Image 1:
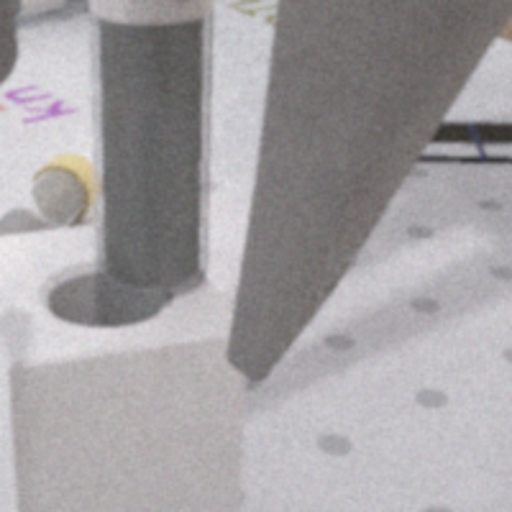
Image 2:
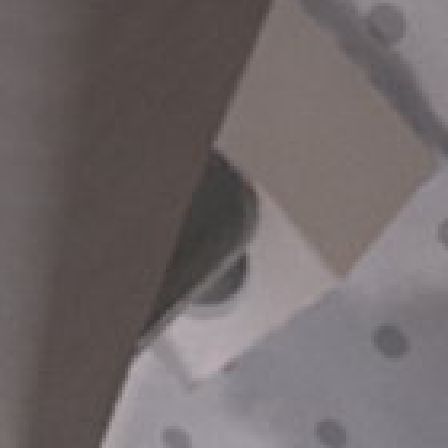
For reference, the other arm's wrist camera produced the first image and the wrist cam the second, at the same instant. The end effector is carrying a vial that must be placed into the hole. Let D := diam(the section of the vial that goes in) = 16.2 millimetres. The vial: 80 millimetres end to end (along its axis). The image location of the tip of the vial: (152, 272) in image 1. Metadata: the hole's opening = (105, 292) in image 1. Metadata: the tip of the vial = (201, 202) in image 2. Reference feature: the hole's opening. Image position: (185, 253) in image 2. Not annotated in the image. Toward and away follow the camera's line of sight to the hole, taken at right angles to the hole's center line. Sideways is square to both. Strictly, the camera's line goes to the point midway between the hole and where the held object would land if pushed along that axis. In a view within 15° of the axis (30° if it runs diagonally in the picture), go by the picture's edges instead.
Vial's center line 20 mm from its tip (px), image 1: (151, 145)
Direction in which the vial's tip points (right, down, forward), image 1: [0.02, 0.88, 0.47]
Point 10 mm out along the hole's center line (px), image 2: (147, 288)
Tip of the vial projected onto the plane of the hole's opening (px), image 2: (202, 201)
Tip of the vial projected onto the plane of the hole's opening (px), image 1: (152, 273)

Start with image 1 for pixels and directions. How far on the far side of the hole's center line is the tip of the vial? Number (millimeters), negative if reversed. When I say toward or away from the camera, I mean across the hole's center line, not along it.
5.4

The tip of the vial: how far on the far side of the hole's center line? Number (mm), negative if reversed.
5.4

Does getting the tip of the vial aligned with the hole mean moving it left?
Yes

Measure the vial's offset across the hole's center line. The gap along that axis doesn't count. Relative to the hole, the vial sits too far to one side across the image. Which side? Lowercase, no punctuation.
right
